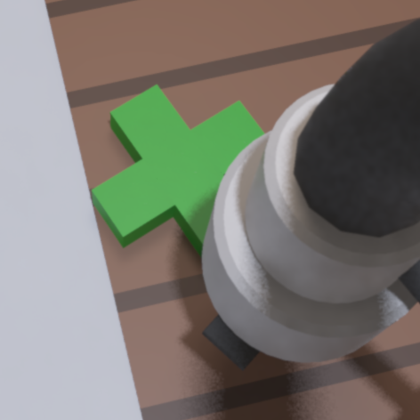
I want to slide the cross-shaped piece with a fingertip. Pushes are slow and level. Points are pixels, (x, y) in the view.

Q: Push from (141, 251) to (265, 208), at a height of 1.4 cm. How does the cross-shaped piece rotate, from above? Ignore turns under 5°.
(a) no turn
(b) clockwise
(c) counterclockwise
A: c
